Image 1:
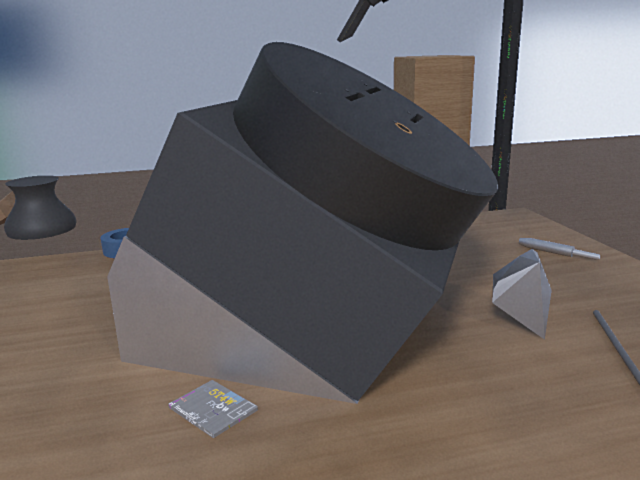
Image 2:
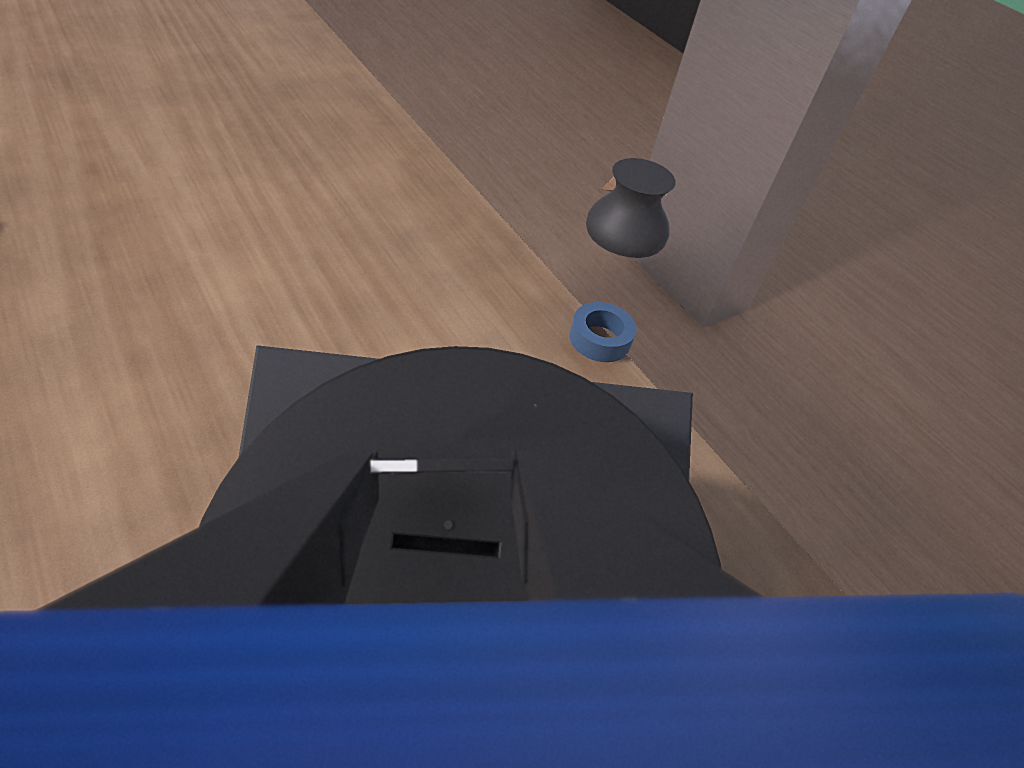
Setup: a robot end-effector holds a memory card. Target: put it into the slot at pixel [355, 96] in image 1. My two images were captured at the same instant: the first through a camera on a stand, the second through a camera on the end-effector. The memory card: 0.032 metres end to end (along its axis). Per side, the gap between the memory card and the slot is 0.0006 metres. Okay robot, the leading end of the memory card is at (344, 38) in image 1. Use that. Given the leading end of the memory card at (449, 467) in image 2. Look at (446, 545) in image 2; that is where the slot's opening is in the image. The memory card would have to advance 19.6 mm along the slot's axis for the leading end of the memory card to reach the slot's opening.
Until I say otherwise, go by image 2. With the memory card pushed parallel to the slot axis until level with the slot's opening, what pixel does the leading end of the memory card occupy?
(448, 472)

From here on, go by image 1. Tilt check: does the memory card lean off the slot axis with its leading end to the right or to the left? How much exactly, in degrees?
Left, 2°

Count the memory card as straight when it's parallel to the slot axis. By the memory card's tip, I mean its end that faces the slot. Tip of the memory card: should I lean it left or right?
Right.

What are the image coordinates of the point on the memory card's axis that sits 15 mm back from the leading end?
(362, 8)

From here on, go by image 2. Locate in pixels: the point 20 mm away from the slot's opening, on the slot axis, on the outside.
(447, 551)

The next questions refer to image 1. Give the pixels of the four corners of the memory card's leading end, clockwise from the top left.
(336, 40), (348, 34), (352, 36), (340, 42)

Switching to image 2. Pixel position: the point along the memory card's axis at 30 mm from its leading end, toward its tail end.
(442, 465)

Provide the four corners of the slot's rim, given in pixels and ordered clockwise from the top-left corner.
(393, 534), (499, 543), (498, 557), (391, 548)

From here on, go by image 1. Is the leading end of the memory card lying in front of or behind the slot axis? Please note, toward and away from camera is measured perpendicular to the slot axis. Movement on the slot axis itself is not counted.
Behind

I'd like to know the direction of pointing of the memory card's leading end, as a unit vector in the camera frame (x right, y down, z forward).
[-0.49, 0.72, 0.49]

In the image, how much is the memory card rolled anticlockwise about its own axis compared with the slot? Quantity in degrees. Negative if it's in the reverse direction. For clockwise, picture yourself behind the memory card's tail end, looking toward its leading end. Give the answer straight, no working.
6

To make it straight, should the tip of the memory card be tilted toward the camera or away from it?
The tip should be tilted 4° toward the camera.

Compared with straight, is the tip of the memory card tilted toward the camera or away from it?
The tip is tilted 4° away from the camera.

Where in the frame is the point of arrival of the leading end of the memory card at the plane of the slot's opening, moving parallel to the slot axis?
(324, 76)

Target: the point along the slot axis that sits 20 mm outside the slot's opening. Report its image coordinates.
(377, 57)

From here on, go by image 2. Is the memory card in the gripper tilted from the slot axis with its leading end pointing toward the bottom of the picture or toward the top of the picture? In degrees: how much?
Up, 2°

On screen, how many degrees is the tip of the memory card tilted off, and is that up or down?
2°, up

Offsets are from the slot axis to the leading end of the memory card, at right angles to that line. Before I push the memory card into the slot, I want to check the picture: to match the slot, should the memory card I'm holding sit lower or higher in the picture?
lower
